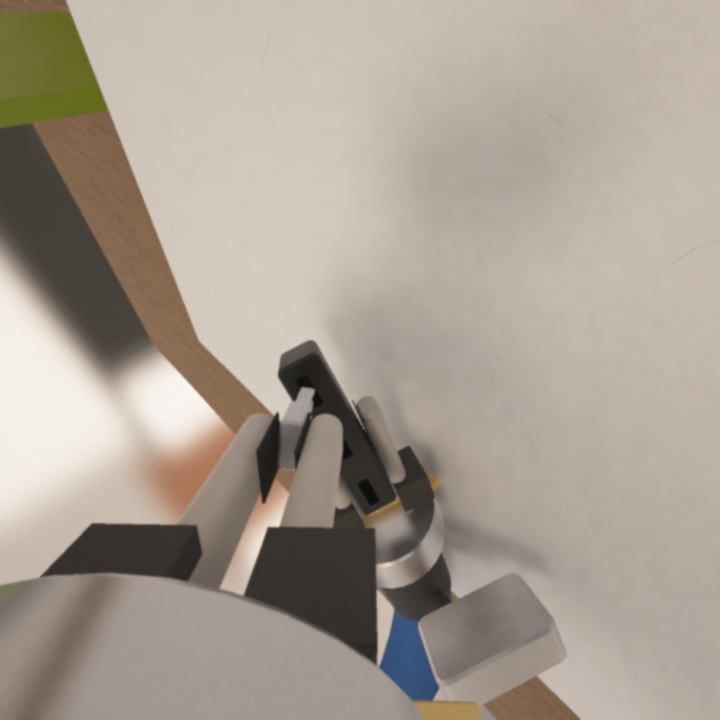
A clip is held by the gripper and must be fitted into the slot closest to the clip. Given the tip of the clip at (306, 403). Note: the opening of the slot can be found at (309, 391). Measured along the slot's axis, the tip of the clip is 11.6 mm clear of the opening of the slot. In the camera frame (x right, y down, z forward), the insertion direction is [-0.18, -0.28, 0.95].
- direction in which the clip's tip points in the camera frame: [0.03, -0.33, 0.94]
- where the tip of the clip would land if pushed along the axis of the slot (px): (305, 393)
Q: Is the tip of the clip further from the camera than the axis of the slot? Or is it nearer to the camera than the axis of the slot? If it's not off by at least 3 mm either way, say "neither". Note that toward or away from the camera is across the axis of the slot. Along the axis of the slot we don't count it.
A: neither
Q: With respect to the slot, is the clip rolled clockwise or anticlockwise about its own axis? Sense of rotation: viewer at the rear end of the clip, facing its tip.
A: clockwise
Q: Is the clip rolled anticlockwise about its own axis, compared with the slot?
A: no
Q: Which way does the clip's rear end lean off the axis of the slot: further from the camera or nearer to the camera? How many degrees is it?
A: further, 3°
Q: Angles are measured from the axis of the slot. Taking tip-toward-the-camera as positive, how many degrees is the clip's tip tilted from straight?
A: 3 degrees
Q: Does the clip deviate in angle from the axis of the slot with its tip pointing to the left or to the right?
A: right
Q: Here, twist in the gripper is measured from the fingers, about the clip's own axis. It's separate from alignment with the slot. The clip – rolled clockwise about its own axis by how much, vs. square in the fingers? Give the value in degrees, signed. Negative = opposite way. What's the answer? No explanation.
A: 8
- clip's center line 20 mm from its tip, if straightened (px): (308, 423)
